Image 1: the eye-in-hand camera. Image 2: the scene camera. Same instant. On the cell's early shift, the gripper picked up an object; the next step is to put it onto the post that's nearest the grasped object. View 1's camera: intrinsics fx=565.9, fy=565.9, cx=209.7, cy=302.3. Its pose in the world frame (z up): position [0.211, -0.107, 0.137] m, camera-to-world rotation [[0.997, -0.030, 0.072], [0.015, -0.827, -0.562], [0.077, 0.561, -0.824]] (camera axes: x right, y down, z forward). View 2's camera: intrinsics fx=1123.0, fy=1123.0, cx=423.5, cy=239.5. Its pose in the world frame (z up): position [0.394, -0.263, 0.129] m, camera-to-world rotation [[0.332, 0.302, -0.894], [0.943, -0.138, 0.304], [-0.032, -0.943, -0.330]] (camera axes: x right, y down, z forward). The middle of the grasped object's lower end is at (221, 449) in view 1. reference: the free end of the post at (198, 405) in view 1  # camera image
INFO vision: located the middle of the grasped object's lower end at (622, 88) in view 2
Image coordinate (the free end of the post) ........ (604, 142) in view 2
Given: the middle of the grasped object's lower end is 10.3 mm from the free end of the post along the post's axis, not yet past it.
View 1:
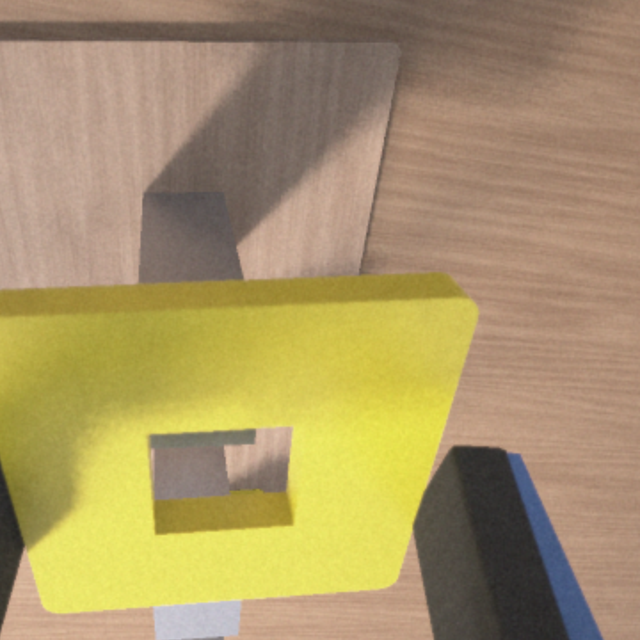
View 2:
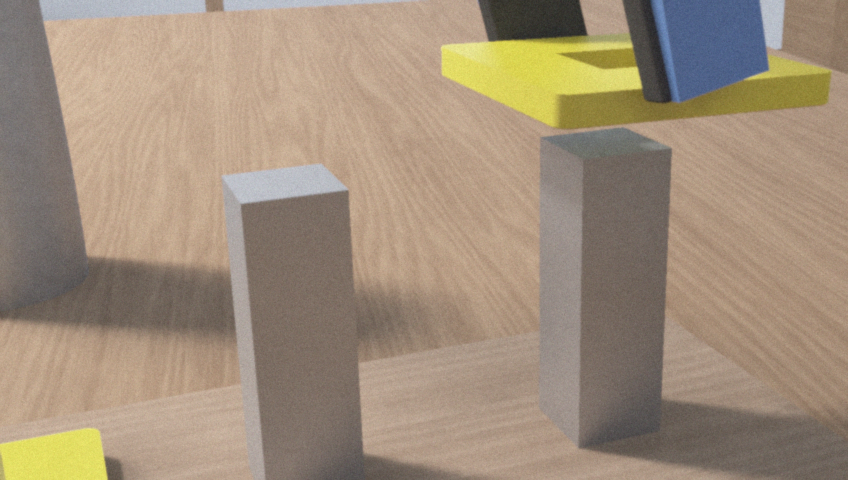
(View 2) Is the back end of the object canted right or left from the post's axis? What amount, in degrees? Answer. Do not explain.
right, 1 deg
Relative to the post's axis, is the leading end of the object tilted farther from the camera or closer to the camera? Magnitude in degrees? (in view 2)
closer, 1 deg
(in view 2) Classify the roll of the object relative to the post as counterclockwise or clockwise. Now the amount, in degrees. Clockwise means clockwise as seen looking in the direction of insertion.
counterclockwise, 1 deg
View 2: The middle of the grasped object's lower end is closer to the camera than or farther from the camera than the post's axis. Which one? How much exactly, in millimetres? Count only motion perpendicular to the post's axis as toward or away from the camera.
closer, 1.1 mm
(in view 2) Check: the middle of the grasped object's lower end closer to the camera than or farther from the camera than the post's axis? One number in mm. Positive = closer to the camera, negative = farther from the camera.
1.1
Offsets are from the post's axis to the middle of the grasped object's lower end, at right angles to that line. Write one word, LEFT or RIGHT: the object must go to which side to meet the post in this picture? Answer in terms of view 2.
LEFT
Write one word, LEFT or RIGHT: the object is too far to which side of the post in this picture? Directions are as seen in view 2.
RIGHT
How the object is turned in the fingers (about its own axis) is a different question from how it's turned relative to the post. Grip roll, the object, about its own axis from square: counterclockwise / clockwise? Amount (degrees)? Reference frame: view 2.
counterclockwise, 1 deg
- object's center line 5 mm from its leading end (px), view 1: (225, 480)
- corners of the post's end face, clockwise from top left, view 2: (539, 137), (623, 127), (672, 148), (583, 159)
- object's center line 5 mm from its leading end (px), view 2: (623, 60)
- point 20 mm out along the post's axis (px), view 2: (606, 33)
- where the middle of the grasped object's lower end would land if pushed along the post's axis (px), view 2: (620, 144)
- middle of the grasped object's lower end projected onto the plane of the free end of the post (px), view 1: (215, 394)
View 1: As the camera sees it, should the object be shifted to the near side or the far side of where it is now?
the far side
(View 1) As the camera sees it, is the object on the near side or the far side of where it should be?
the near side
